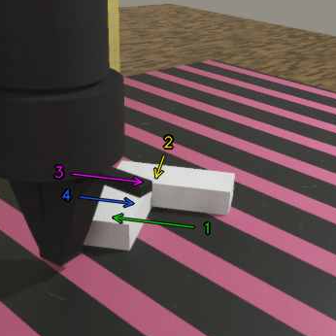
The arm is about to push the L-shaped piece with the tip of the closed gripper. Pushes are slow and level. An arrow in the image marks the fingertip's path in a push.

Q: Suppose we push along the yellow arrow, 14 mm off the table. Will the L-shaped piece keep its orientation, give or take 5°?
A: Yes.

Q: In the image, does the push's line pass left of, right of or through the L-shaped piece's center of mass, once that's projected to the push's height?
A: Through it

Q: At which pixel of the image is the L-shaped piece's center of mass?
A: [152, 196]

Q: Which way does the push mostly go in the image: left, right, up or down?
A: down
